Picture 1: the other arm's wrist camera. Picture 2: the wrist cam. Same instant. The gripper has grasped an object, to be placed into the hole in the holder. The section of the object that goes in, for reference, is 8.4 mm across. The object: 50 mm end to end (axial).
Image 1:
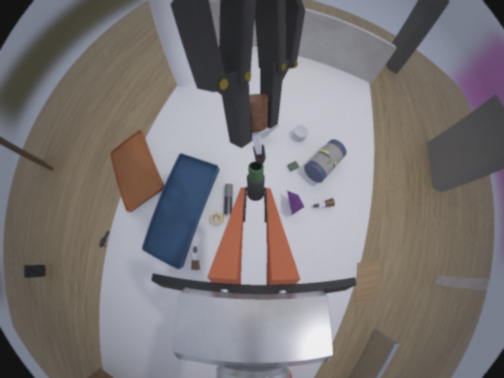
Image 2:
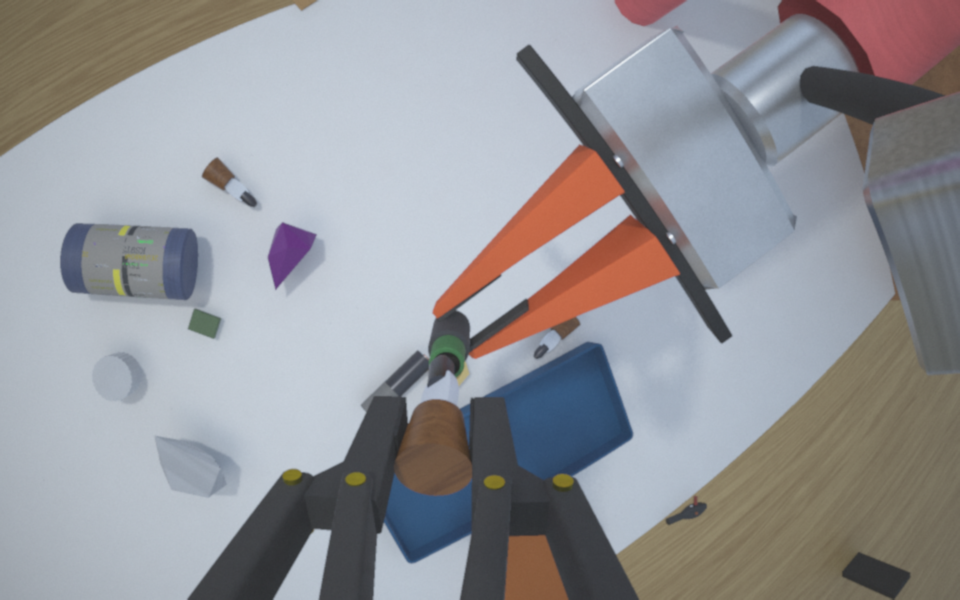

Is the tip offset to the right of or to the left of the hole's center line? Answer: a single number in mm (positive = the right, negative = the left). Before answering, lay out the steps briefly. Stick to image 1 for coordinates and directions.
Tip at x=261, y=163, hole at x=256, y=166
Gap along the axis ≈ 5.0 mm
Pushed straight in, it lands at x=261, y=167
Its miss has a component of 4.9 px to the right
Scale that way ≈ 1.3 px/mm
Offset = 4.9 / 1.3 = 3.8 mm
Answer: +3.8

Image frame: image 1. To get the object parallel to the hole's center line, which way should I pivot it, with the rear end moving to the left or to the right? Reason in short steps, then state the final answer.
Tip at x=261, y=163
30 mm back along its center line: x=255, y=126
If it were straight, that would be at x=262, y=129
The difference has a component of 7.8 px to the left
At about 1.56 px/mm, that's 7.8 / 1.56 = 5.0 mm
Its rear end leans asin(5.0 / 30) = 10° that way, so its tip points to the right
Answer: right

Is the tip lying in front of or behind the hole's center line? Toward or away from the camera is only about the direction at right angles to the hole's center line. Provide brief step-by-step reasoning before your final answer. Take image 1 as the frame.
Image 1: tip at x=261, y=163, hole at x=256, y=166
Image 2: tip at x=442, y=359, hole at x=446, y=364
Let g be the gap along the axis, d the offset away from image 1's camera, and s the offset to the right in image 1
s ≈ 3.8 mm
In image 1 it looks 2.3 mm out along the axis: 0.71 g + 0.7 d - 0.01 s = 2.3
In image 2 it looks -1.5 mm across the axis (right is positive): -0.7 d - 0.72 s = -1.5
Solving: g = 5.0 mm, d = -1.8 mm
Answer: in front

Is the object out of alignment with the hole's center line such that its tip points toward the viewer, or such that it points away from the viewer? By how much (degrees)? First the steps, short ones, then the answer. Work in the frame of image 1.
If it were straight, the object would be seen about 46° from end-on
It's seen about 54° from end-on
Its rear end leans 54 - 46 = 8° away from the viewer, so its tip points toward the viewer
Answer: toward, 8°
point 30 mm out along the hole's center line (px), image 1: x=256, y=133
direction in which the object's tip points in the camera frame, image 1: [0.14, 0.71, 0.69]
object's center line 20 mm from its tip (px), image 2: x=439, y=398
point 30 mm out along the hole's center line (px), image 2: x=441, y=406
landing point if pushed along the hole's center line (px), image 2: x=443, y=353

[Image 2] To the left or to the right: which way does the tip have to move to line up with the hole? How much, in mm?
right, 1.6 mm

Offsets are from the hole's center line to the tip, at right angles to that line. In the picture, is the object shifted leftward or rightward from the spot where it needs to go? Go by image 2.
It's shifted leftward.
